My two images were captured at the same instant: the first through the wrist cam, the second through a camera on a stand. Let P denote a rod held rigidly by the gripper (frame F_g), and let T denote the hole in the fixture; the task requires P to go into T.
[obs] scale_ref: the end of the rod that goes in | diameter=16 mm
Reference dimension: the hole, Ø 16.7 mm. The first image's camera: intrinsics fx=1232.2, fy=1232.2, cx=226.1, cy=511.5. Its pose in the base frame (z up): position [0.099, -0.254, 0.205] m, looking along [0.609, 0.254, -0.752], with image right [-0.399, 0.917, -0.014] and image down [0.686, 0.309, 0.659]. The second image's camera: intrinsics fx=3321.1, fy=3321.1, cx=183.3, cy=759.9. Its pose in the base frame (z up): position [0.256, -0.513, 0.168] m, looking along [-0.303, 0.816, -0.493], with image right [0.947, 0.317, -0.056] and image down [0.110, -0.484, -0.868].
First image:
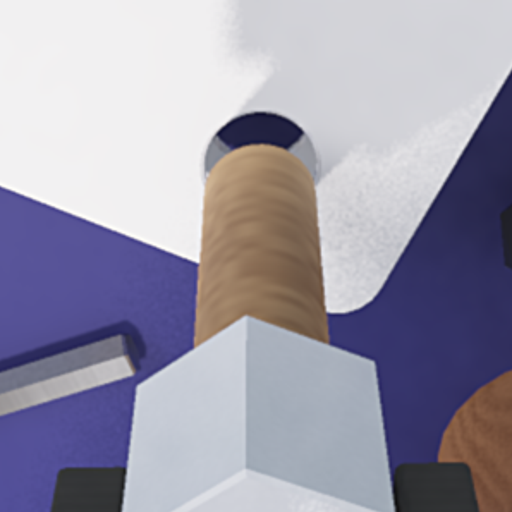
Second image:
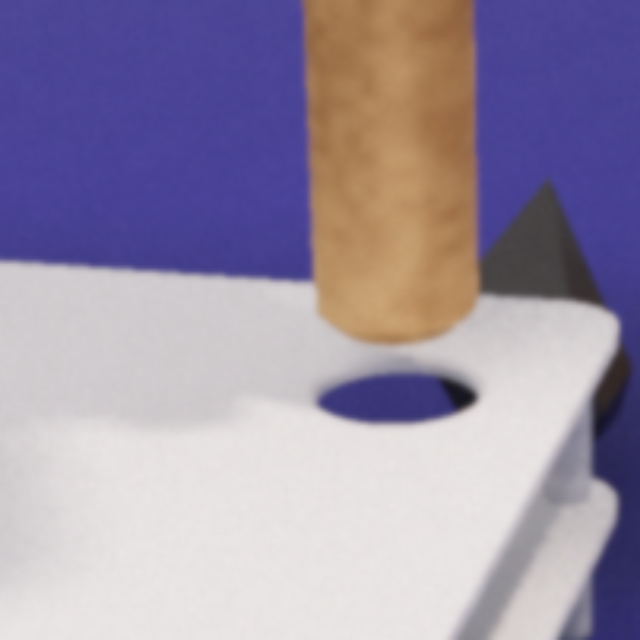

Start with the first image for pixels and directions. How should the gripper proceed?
It's lined up and straight, so guide it straight in.
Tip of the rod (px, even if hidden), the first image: (259, 191)
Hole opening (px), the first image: (260, 168)
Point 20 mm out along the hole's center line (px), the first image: (261, 235)
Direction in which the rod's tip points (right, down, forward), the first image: [0.01, -0.66, 0.75]
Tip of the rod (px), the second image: (396, 322)
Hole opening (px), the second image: (397, 389)
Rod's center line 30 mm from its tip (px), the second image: (388, 24)
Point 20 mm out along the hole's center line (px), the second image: (392, 198)
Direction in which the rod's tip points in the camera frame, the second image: [0.06, 0.87, 0.49]
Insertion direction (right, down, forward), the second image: [0.06, 0.87, 0.49]
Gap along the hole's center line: 7.2 mm
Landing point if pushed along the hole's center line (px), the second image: (398, 390)
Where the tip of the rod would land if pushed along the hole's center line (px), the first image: (259, 168)
